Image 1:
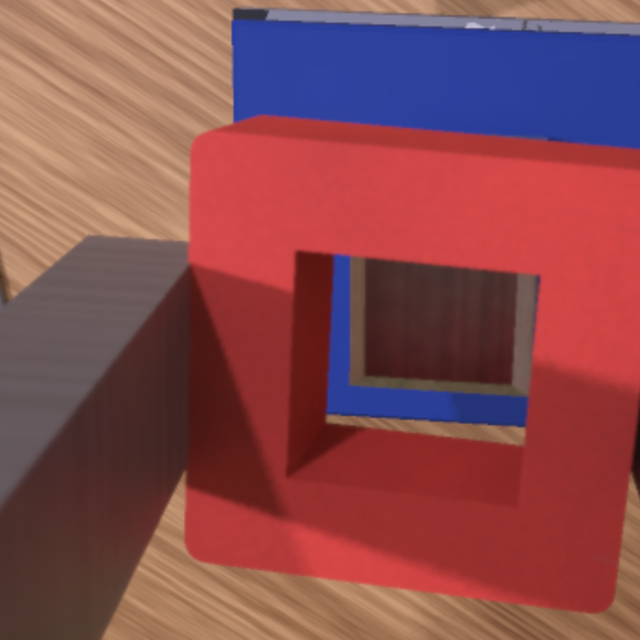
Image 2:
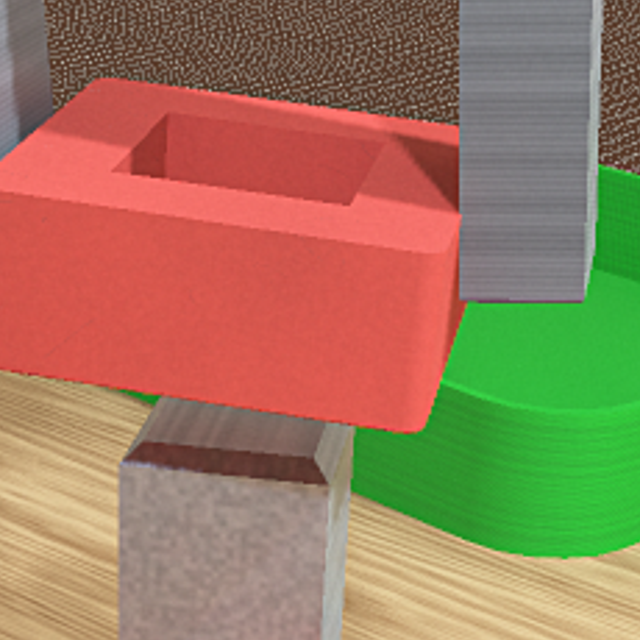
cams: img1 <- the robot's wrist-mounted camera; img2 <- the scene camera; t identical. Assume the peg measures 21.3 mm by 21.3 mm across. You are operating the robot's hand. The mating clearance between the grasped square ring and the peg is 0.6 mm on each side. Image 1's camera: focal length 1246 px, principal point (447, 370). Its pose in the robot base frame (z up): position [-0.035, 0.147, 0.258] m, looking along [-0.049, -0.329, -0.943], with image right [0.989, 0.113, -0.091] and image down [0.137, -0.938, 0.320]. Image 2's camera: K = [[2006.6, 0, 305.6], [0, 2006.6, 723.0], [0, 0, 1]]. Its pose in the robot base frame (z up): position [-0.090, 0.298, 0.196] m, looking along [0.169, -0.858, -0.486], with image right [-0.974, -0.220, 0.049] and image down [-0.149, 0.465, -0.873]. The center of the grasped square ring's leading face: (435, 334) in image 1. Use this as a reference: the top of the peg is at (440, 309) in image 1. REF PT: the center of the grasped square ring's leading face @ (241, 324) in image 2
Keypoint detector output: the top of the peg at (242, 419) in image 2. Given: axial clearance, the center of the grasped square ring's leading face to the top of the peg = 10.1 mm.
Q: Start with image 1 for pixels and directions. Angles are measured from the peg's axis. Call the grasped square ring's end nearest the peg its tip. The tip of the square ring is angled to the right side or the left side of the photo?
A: It is angled to the right side.

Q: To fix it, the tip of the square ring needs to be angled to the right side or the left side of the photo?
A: It needs to be angled to the left side.

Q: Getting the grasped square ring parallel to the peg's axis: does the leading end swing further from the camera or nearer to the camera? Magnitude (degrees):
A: 1° nearer

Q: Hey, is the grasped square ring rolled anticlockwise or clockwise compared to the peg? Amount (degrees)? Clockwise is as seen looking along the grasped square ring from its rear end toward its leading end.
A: 2° clockwise

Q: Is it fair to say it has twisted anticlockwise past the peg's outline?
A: No

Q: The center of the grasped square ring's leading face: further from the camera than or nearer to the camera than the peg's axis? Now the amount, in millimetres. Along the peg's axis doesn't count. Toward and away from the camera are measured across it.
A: 0.2 mm nearer

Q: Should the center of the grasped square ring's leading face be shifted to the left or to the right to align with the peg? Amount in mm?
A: 0.4 mm left
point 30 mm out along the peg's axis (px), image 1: (408, 399)
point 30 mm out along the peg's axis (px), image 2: (252, 123)
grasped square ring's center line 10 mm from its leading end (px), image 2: (248, 227)
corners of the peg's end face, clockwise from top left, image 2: (176, 384), (335, 399), (313, 457), (142, 440)
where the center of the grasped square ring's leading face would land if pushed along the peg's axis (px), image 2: (237, 419)
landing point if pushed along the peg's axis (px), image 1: (444, 308)
